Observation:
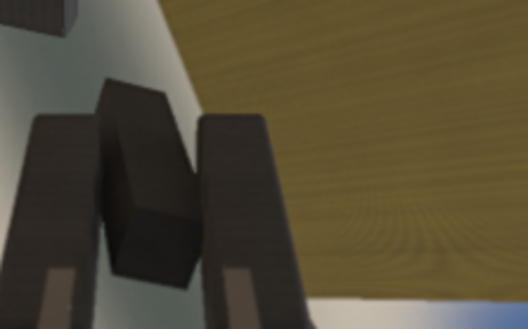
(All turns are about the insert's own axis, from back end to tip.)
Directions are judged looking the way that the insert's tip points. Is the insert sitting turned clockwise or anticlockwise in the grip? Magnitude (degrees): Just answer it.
17 deg clockwise
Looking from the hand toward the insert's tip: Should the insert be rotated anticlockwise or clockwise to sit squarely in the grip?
Anticlockwise
